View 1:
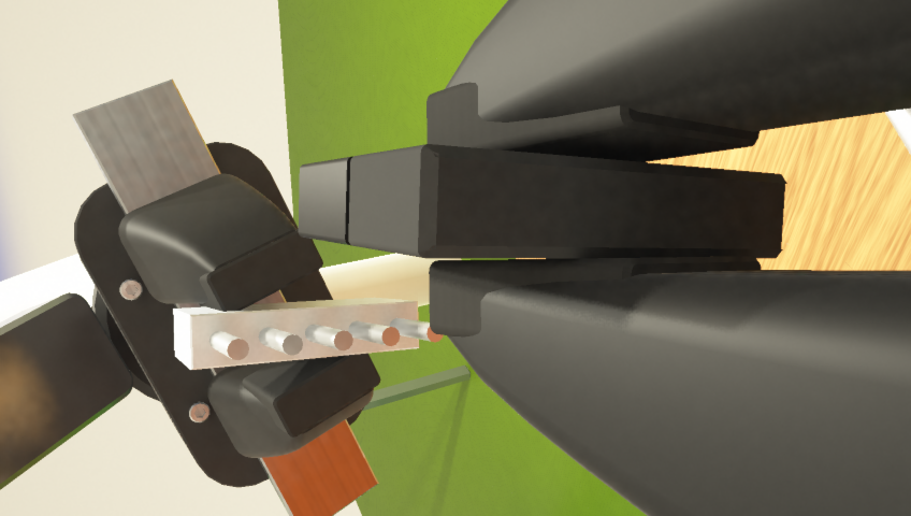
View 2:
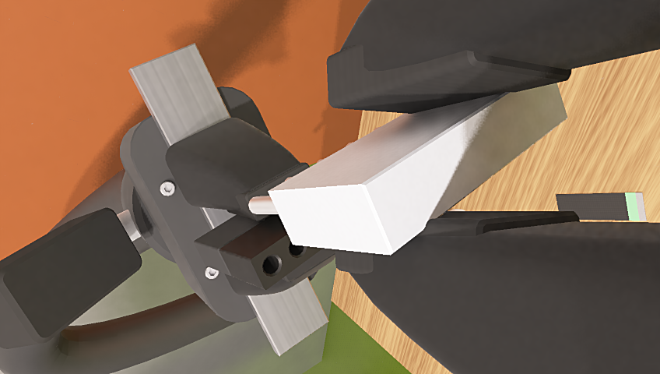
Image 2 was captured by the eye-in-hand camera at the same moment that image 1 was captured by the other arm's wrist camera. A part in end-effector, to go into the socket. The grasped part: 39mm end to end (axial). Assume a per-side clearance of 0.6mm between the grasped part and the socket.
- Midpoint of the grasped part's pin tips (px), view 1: (343, 340)
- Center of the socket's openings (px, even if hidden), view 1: (452, 206)
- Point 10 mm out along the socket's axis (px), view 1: (420, 206)
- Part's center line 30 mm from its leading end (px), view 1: (292, 327)
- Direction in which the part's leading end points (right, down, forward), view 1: [0.47, -0.02, -0.88]
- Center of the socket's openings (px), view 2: (321, 230)
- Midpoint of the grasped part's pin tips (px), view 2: (322, 167)
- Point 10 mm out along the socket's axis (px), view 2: (346, 234)
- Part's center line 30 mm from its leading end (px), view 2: (434, 152)
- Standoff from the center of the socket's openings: 22.0 mm
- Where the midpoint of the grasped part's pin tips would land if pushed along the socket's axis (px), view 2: (266, 166)
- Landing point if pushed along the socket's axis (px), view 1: (398, 370)
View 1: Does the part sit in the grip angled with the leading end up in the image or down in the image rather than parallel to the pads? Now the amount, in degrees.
0°
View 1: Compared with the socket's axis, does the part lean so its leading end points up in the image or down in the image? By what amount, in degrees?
Up, 5°
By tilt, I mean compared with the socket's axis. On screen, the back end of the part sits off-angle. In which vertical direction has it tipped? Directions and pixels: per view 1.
Down
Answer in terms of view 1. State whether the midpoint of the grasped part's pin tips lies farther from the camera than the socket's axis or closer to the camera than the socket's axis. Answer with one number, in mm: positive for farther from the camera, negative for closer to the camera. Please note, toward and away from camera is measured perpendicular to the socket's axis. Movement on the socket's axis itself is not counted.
-1.5
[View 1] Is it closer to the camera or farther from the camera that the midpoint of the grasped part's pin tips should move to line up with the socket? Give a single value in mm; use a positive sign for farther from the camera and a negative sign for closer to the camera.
1.5
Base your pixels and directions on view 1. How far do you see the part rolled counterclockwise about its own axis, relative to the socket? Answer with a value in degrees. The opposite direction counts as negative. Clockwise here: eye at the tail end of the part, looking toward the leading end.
-2
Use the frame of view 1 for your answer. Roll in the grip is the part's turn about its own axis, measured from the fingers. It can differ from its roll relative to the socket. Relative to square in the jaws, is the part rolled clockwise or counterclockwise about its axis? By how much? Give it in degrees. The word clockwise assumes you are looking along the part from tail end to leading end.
Counterclockwise, 25°
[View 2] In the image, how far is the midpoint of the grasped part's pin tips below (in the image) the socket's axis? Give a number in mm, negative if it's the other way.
-13.7
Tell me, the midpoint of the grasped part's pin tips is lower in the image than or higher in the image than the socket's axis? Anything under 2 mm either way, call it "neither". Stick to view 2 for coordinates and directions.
Higher
